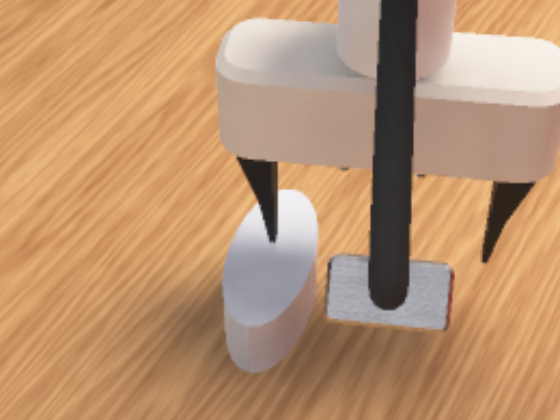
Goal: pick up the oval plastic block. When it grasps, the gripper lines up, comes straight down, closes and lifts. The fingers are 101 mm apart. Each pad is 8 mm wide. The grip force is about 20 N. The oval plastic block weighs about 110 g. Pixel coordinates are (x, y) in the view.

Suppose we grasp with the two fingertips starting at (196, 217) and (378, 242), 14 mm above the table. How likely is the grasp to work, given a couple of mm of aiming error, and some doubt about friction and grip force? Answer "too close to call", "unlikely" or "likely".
too close to call
